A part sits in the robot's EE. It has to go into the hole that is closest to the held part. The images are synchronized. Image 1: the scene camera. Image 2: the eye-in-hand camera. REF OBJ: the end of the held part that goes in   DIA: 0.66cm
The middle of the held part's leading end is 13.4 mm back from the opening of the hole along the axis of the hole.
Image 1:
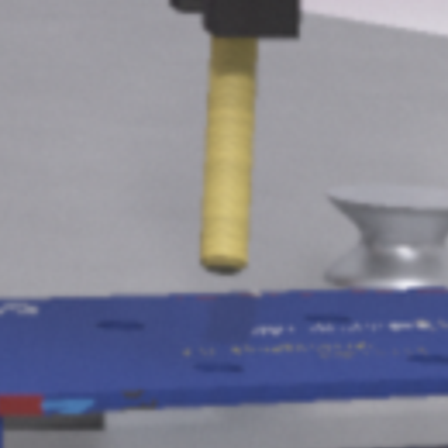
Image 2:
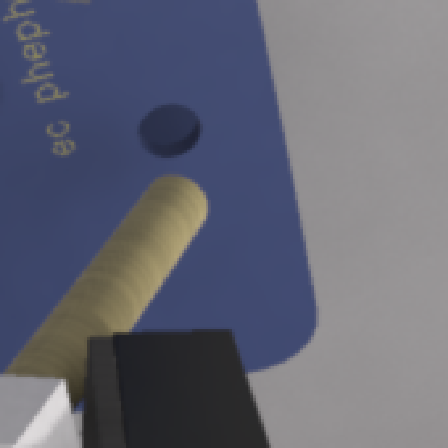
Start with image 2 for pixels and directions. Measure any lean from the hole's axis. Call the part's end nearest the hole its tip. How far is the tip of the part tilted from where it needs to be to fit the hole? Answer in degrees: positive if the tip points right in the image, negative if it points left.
+24°
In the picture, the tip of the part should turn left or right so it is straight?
left
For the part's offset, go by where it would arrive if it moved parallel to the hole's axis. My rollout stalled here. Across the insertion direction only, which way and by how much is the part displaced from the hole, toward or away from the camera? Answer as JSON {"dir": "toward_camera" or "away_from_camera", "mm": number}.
{"dir": "toward_camera", "mm": 1}
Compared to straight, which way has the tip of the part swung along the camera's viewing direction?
Away from the camera
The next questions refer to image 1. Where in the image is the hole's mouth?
(217, 368)
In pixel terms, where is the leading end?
(223, 269)
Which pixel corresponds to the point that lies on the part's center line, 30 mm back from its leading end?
(233, 60)
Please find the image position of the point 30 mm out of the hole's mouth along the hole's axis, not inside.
(224, 147)
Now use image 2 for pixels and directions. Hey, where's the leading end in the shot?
(179, 199)
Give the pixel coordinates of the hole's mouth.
(169, 131)
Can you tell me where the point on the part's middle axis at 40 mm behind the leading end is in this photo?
(14, 424)
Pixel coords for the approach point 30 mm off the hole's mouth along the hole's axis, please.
(207, 307)
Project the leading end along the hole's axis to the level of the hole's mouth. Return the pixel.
(163, 128)
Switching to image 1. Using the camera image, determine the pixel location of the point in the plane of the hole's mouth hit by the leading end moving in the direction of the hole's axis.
(220, 367)
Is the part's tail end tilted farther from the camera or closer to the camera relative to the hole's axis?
farther
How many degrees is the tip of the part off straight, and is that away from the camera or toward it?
27°, toward the camera
